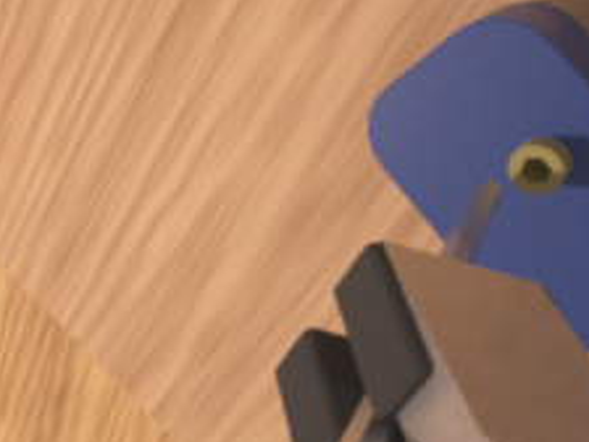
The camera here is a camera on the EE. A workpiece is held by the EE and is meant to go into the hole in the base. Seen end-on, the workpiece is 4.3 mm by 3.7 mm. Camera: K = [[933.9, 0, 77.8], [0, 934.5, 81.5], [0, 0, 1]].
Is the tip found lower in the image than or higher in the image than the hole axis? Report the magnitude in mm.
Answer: Lower, 3.5 mm
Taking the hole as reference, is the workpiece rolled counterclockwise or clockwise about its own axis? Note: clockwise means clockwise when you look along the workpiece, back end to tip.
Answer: Counterclockwise
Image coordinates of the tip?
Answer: [488, 190]
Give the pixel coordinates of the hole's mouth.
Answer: [535, 170]
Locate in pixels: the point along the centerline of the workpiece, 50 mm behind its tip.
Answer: [425, 322]
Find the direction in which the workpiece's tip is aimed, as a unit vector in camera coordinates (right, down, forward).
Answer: [0.51, -0.21, 0.83]
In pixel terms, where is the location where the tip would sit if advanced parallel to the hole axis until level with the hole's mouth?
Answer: [495, 183]
